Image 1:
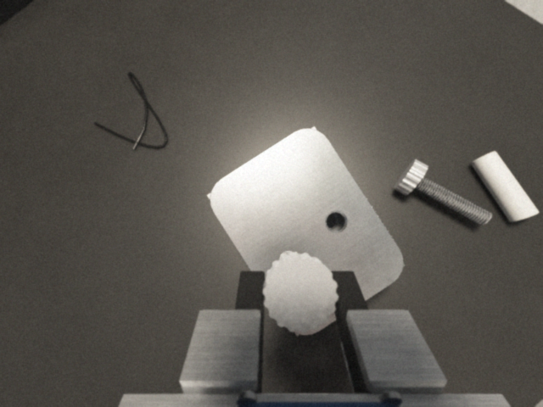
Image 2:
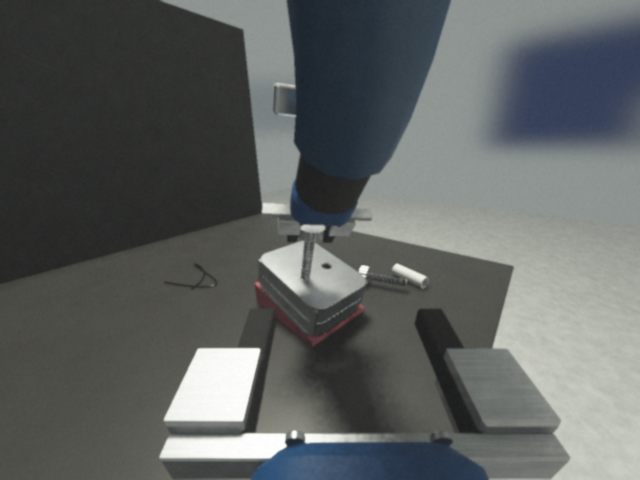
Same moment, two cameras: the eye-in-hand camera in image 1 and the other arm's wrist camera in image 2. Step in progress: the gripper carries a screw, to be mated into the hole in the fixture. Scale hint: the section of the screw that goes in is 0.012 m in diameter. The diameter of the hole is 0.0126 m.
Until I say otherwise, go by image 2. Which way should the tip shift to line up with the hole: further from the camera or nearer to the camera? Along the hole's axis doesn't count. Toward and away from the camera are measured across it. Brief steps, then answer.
Image 2: tip at [304, 277], hole at [326, 265]
Image 1: tip at [288, 259], hole at [336, 221]
Let g be the gap along the axis, d the offset away from image 2's camera, and s the offset to the right in image 2
s ≈ -24.1 mm
In image 2 it looks -18.3 mm out along the axis: 0.82 g + 0.58 d + 0.03 s = -18.3
In image 1 it looks 29.6 mm across the axis (down is positive): -1.0 d + 0.09 s = 29.6
Solving: g = 1.0 mm, d = -31.8 mm
So: further

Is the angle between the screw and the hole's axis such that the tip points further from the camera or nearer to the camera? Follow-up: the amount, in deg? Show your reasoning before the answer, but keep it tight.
If it were straight, the screw would be seen about 51° from end-on
It's seen about 51° from end-on
Its tail end leans 51 - 51 = 0°
So: 0°

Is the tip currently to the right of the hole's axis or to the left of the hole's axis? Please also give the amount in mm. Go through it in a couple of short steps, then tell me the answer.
Tip at [304, 277], hole at [326, 265]
Gap along the axis ≈ 1.0 mm
Pushed straight in, it lands at [304, 278]
Its miss has a component of 19.5 px to the left
Scale that way ≈ 0.81 px/mm
Offset = 19.5 / 0.81 = 24.1 mm
So: left, 24.1 mm
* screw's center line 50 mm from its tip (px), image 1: [295, 280]
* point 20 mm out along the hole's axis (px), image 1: [345, 223]
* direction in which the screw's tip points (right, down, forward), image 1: [0.00, 0.03, 1.00]
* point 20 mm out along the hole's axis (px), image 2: [328, 252]
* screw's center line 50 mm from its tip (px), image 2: [309, 241]
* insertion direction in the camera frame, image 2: [-0.13, 0.86, 0.50]
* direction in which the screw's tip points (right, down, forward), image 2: [-0.13, 0.86, 0.50]
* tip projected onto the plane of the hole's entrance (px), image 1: [288, 259]
